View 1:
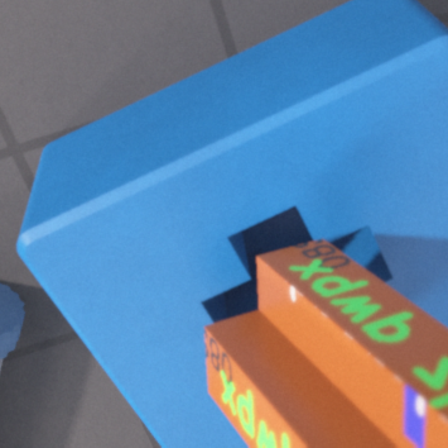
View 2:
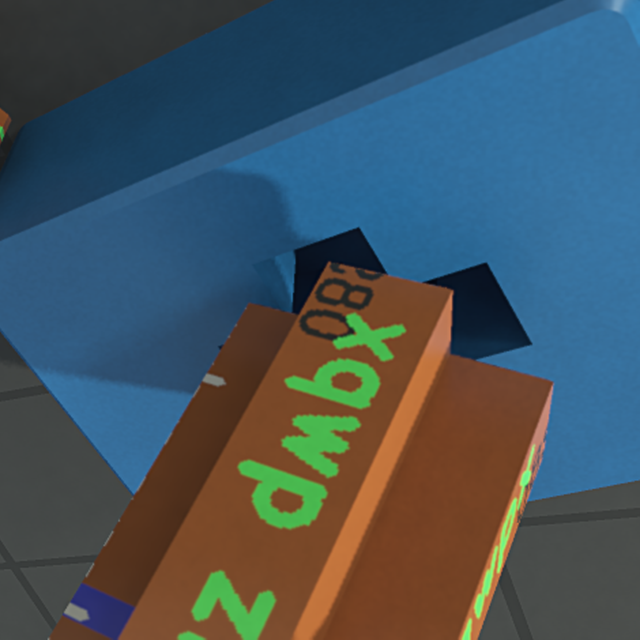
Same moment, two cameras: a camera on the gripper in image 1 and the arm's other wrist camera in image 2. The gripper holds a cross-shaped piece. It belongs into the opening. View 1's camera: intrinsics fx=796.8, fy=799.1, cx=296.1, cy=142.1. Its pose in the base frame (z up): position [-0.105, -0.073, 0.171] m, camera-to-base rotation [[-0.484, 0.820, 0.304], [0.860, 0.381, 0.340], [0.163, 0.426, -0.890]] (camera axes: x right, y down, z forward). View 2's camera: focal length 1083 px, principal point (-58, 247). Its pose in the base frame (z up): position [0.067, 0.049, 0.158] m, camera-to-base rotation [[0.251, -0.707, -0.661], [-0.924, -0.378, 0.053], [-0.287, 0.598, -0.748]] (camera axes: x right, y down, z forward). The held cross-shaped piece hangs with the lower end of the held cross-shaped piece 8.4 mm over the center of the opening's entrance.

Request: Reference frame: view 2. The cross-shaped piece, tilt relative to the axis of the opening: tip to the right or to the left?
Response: right
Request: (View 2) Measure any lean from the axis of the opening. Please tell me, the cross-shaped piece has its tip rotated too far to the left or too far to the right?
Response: Too far to the right.
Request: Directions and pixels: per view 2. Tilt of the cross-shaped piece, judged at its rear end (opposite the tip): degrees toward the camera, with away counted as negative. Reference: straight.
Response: -7°
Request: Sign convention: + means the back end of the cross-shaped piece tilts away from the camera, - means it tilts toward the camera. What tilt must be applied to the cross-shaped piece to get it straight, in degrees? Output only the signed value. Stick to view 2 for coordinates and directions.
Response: -7
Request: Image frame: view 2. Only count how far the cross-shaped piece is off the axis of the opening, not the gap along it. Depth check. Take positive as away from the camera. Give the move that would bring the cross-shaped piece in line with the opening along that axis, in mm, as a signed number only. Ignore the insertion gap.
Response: +3.3
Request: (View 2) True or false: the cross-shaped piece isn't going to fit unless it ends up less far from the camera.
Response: False
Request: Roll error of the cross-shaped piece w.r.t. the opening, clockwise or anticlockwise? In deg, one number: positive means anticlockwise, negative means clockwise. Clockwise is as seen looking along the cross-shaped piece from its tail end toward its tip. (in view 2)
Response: -25
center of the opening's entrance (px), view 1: (298, 290)
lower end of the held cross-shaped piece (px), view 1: (290, 329)
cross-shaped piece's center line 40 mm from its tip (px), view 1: (409, 444)
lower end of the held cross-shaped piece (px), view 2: (392, 369)
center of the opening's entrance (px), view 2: (367, 345)
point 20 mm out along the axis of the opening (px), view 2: (368, 450)
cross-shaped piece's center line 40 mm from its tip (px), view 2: (271, 622)
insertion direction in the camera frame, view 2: [0.29, -0.60, 0.75]
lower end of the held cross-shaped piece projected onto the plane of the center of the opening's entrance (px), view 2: (391, 328)
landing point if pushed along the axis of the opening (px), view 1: (283, 304)
